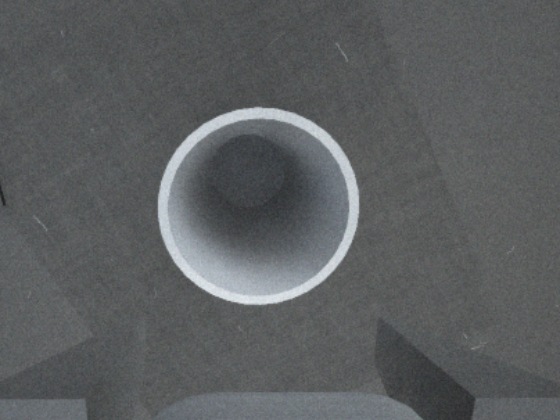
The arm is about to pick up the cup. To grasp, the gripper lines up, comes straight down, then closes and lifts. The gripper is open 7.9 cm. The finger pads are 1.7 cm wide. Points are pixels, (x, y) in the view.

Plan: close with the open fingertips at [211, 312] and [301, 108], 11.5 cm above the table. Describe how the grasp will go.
The fingers miss it, and close on air.
